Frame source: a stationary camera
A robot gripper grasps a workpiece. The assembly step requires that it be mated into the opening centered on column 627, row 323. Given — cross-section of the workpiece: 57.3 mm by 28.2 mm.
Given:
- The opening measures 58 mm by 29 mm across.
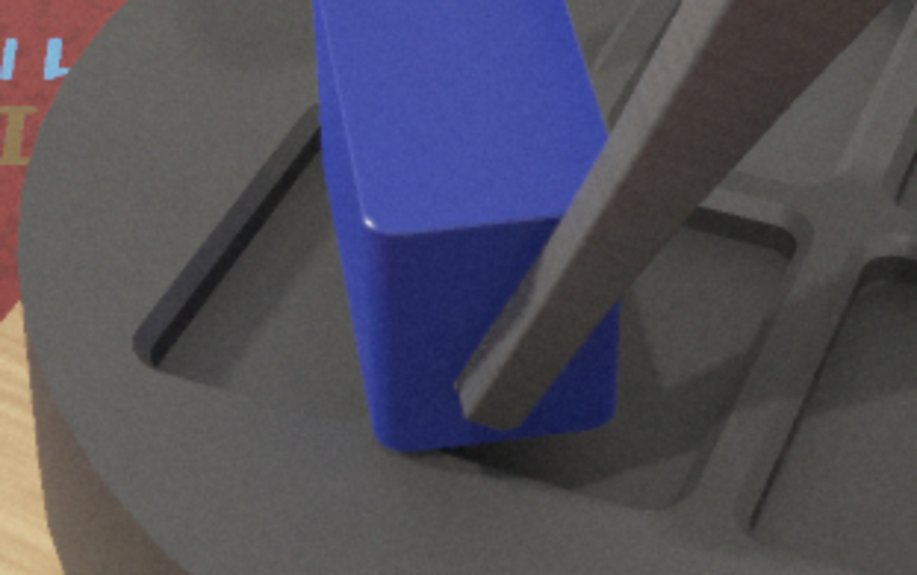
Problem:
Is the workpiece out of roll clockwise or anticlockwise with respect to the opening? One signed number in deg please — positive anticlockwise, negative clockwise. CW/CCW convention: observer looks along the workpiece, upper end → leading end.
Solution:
30
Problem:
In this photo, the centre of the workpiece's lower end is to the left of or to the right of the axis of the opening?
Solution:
Left
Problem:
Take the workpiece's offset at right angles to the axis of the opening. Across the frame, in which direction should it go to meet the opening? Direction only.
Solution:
right
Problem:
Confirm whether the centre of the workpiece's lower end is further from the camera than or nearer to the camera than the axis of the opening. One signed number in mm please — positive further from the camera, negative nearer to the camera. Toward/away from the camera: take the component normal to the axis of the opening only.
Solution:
2
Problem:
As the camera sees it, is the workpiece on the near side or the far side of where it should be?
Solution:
the far side
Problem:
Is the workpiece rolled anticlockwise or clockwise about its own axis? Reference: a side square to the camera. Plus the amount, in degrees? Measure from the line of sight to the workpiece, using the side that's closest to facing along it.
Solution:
Anticlockwise, 8°
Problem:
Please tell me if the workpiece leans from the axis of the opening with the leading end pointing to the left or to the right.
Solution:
Right
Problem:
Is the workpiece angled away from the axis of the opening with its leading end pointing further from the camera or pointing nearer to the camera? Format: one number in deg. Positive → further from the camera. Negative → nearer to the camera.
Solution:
3
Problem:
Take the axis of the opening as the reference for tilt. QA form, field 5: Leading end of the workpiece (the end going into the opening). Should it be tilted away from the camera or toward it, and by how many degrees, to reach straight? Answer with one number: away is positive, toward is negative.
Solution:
-3°
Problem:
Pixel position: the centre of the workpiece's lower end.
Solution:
[461, 279]
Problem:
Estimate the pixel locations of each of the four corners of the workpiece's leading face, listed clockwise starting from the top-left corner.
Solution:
[319, 147], [534, 124], [621, 428], [377, 457]
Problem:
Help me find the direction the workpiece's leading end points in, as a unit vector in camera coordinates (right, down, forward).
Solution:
[0.04, 0.70, 0.71]
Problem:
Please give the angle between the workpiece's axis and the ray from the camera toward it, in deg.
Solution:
49°
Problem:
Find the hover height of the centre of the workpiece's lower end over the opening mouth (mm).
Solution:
3 mm
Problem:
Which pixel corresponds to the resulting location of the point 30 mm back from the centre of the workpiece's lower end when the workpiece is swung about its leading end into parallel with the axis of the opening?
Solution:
[470, 73]
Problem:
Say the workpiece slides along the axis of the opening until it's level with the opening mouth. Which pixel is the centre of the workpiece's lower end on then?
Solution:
[460, 299]
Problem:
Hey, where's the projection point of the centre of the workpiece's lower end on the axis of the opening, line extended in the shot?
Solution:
[629, 302]
